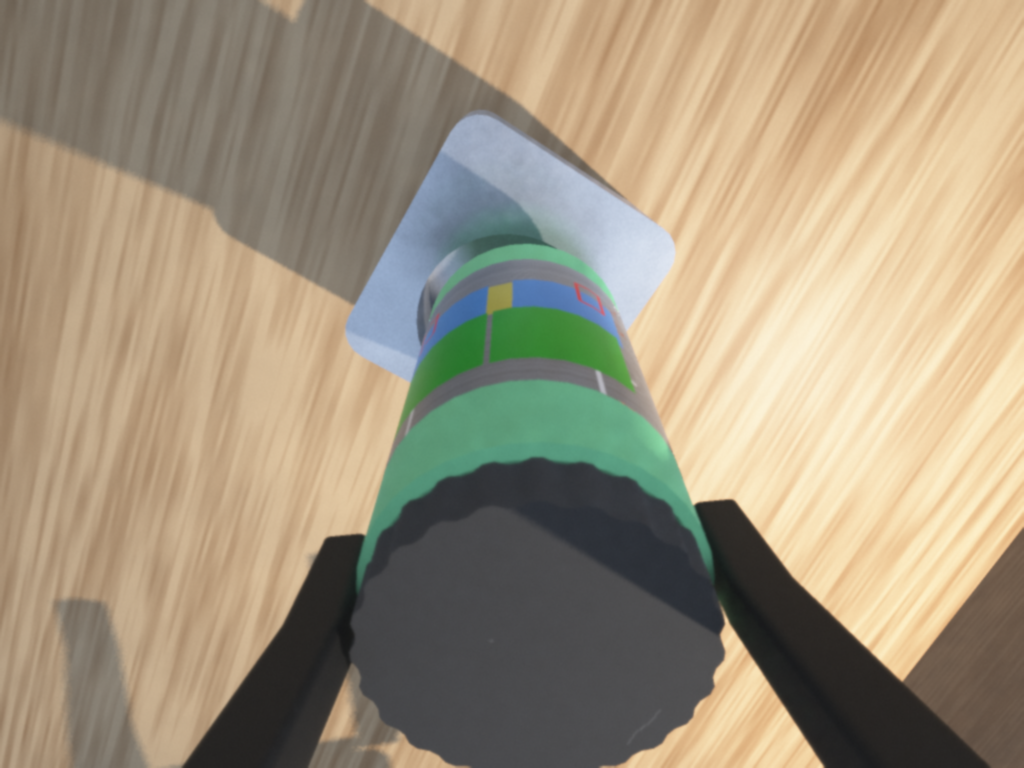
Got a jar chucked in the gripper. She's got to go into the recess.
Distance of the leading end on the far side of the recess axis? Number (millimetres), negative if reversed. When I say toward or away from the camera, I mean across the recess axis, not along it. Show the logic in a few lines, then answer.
Leading end at (524, 336), recess at (506, 324)
Gap along the axis ≈ 22.4 mm
Pushed straight in, it lands at (521, 316)
Its miss has a component of 5.6 px nearer to the camera
Scale that way ≈ 2.61 px/mm
Offset = 5.6 / 2.61 = 2.1 mm
Answer: -2.1
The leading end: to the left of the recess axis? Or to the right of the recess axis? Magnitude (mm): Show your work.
Leading end at (524, 336), recess at (506, 324)
Gap along the axis ≈ 22.4 mm
Pushed straight in, it lands at (521, 316)
Its miss has a component of 15.9 px to the right
Scale that way ≈ 2.73 px/mm
Offset = 15.9 / 2.73 = 5.8 mm
Answer: right, 5.8 mm
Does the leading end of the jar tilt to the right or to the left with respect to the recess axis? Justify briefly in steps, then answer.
Leading end at (524, 336)
50 mm back along its center line: (527, 405)
If it were straight, that would be at (533, 395)
The difference has a component of 6.9 px to the left
At about 3.66 px/mm, that's 6.9 / 3.66 = 1.9 mm
Its tail end leans asin(1.9 / 50) = 2° that way, so its leading end points to the right
Answer: right
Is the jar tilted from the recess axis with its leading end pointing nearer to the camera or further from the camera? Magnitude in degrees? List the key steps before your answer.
If it were straight, the jar would be seen about 19° from end-on
It's seen about 22° from end-on
Its tail end leans 22 - 19 = 3° further from the camera, so its leading end points nearer to the camera
Answer: nearer, 3 degrees
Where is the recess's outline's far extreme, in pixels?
(516, 405)
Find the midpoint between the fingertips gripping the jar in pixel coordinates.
(531, 540)
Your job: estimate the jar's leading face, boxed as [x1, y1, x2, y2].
[435, 249, 614, 414]
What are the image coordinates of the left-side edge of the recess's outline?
(417, 334)
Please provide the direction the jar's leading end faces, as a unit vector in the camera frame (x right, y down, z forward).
[0.00, -0.44, 0.90]
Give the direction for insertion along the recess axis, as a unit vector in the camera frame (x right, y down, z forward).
[-0.03, -0.38, 0.92]
